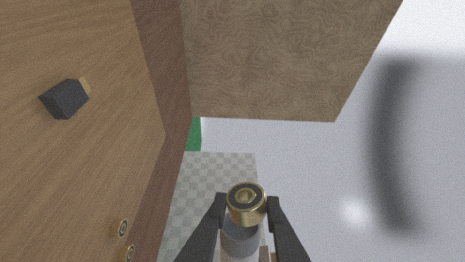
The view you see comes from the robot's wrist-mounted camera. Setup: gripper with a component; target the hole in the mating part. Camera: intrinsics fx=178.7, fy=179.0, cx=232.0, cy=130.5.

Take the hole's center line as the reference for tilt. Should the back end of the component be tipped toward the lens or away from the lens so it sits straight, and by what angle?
Away from the lens, 6°
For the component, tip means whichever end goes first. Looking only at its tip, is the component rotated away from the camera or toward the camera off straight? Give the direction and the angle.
Away from the camera, 6°
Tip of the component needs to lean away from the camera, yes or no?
No
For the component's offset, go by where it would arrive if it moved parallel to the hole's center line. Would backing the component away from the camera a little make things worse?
No
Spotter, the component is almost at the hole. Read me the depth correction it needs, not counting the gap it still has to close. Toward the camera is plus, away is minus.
-3.2 mm
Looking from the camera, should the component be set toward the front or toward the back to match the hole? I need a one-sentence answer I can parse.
It should be set toward the back.
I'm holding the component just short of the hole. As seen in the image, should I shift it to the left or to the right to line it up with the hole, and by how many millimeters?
To the left, 3.8 mm
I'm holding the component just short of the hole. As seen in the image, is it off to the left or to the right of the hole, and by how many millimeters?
To the right, 3.8 mm
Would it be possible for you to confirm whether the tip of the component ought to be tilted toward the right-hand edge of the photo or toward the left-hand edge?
It ought to be tilted toward the left-hand edge.
